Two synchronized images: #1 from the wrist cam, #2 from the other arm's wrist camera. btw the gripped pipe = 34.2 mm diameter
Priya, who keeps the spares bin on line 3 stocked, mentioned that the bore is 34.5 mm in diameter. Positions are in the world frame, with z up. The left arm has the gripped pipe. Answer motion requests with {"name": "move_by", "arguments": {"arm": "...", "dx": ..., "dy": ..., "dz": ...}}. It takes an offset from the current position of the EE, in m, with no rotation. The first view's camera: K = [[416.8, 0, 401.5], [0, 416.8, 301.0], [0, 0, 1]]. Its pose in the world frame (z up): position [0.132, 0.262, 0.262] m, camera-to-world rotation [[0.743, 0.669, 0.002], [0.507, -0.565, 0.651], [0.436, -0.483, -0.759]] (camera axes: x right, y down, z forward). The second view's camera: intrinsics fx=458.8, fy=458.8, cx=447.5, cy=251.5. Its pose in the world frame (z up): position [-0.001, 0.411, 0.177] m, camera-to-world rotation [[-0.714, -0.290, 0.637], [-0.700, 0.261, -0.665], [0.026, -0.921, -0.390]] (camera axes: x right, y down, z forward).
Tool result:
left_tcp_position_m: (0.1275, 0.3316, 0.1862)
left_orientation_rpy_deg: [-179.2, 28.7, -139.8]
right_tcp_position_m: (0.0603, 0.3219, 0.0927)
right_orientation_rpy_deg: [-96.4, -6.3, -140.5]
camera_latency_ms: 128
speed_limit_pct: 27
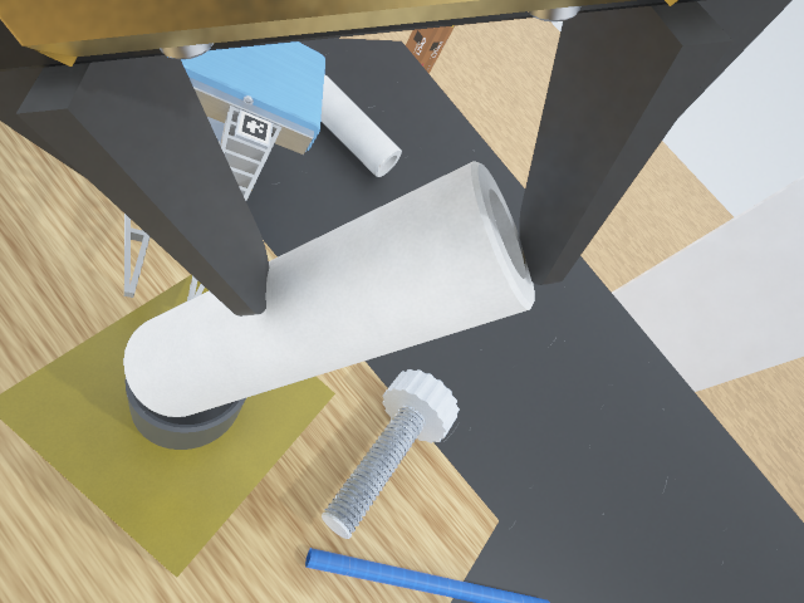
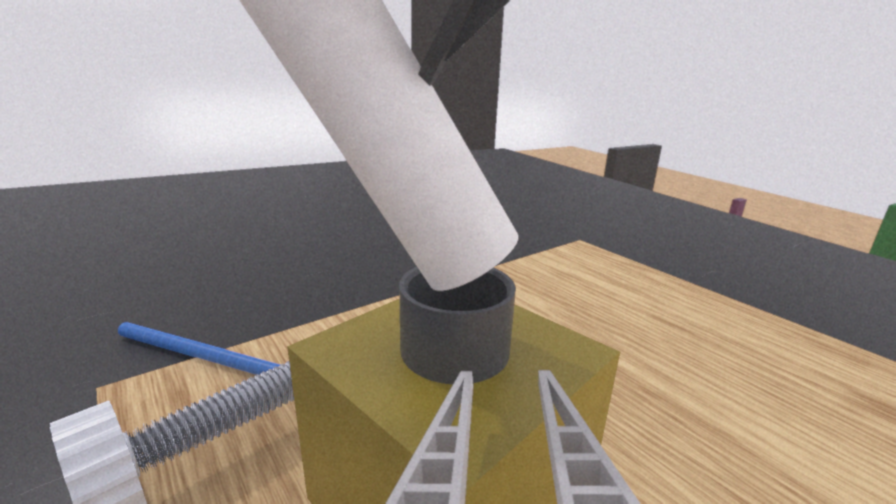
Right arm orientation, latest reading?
[-96.4, -6.3, -140.5]

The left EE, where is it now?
(0.1275, 0.3316, 0.1862)

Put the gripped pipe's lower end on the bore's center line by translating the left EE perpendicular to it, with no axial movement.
{"name": "move_by", "arguments": {"arm": "left", "dx": 0.0035, "dy": 0.0035, "dz": 0.0000}}
